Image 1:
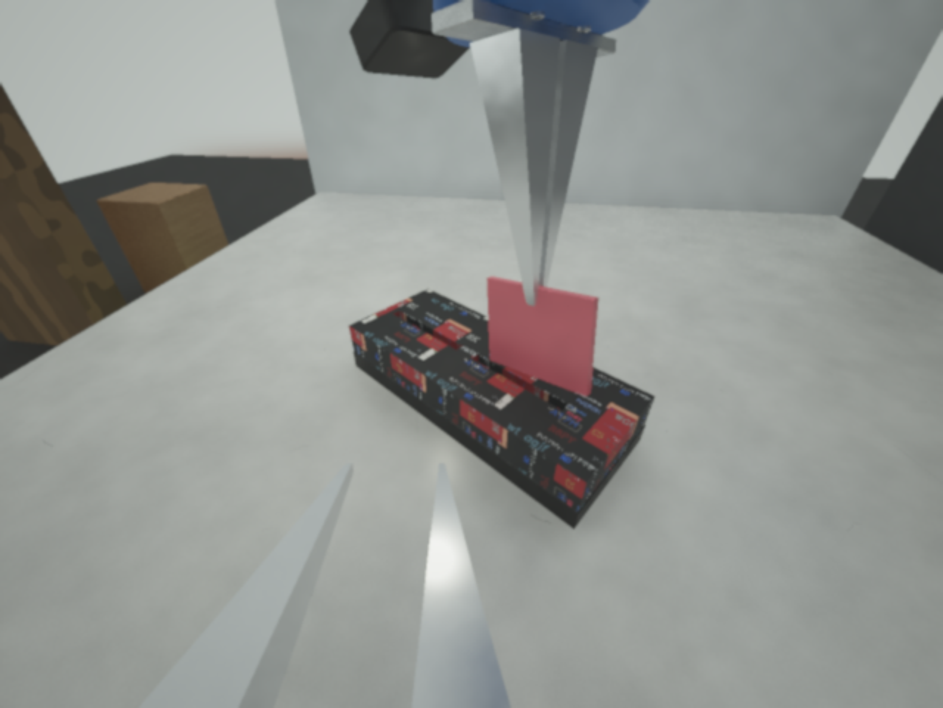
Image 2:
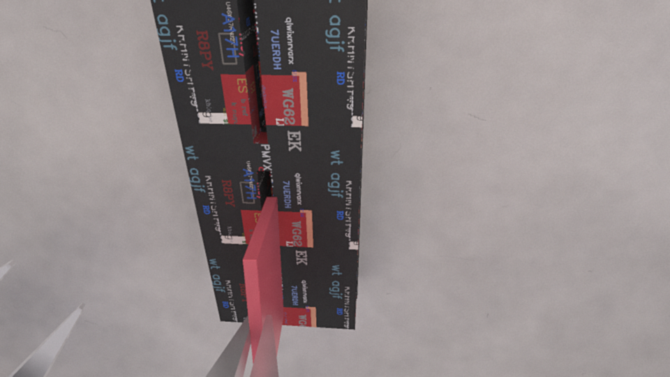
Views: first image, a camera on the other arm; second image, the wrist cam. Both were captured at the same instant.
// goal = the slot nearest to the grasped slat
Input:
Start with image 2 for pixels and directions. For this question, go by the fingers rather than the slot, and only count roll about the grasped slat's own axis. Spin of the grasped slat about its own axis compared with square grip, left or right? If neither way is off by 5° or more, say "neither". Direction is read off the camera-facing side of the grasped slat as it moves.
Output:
neither
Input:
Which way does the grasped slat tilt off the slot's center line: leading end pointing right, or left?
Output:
Left
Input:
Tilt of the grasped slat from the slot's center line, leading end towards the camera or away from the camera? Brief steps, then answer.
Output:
If it were straight, the grasped slat would be seen about 43° from end-on
It's seen about 33° from end-on
Its back end leans 43 - 33 = 10° towards the camera, so its leading end points away from the camera
Final answer: Away
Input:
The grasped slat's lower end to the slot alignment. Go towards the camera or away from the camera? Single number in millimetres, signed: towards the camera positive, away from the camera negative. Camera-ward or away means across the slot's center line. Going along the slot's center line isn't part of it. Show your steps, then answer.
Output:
Image 2: leading end at [275, 259], slot at [270, 231]
Image 1: leading end at [536, 375], slot at [516, 380]
Let g be the gap along the axis, d the offset away from image 2's camera, and s the offset to the right in image 2
s ≈ 6.8 mm
In image 2 it looks 11.8 mm out along the axis: 0.63 g + 0.77 d - 0.02 s = 11.8
In image 1 it looks 3.9 mm out along the axis: 0.76 g - 0.52 d + 0.4 s = 3.9
Solving: g = 7.8 mm, d = 9.1 mm
Final answer: +9.1
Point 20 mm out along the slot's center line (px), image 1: [519, 353]
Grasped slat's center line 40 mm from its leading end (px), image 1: [537, 310]
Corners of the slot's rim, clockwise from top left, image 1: [471, 358], [478, 354], [568, 404], [562, 410]
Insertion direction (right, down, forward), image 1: [0.00, 0.82, 0.58]
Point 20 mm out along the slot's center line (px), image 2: [260, 259]
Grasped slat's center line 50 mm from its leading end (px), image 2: [258, 331]
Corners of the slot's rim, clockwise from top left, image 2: [256, 170], [270, 171], [281, 283], [269, 282]
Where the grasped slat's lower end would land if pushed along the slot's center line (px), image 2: [279, 249]
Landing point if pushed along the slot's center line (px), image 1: [534, 385]
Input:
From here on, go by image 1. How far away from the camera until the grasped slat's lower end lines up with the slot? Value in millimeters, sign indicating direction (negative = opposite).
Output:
+2.8
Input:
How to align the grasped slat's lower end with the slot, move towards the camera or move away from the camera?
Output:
Away
